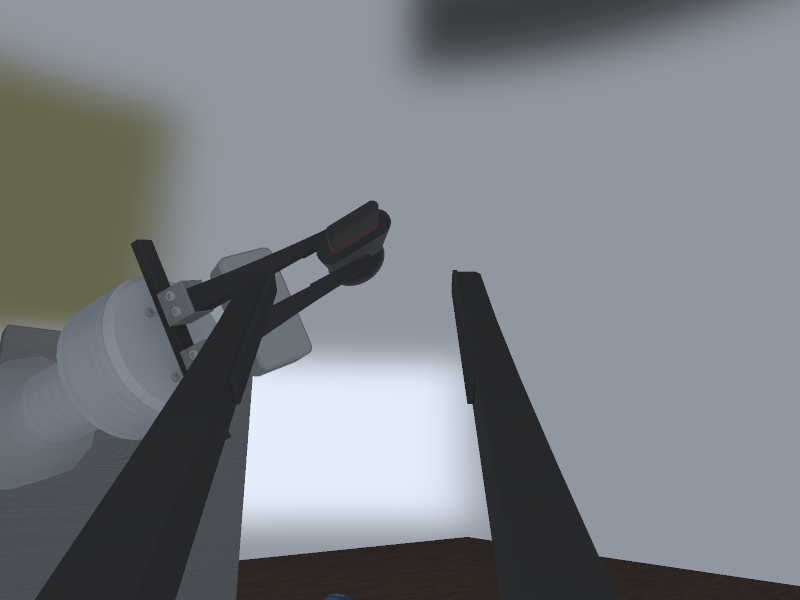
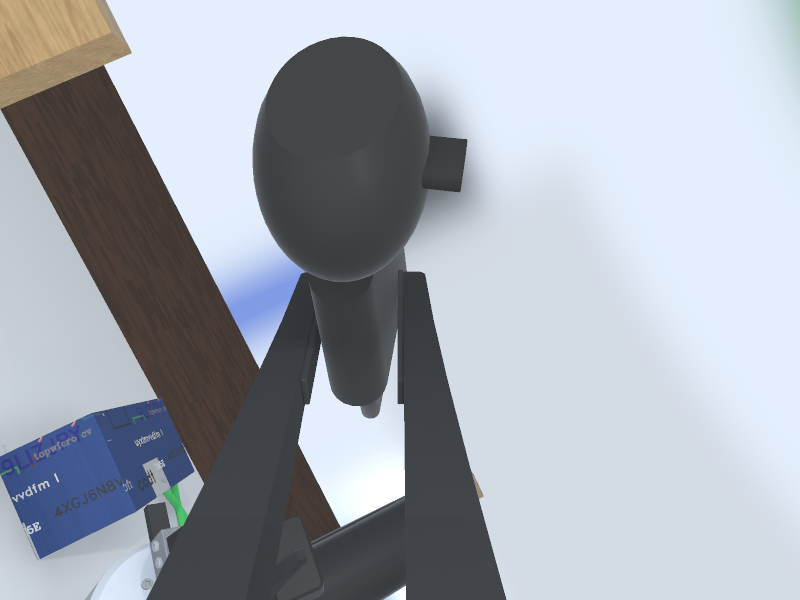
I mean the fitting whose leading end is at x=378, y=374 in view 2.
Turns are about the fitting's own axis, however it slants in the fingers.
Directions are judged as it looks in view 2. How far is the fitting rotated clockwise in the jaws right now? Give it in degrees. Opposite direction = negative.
9

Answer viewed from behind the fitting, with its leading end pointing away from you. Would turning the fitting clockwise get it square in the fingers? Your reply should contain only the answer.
No

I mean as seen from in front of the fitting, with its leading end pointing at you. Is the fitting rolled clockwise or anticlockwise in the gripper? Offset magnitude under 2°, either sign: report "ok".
Anticlockwise

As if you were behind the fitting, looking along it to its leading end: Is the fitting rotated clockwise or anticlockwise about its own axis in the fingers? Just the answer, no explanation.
Clockwise
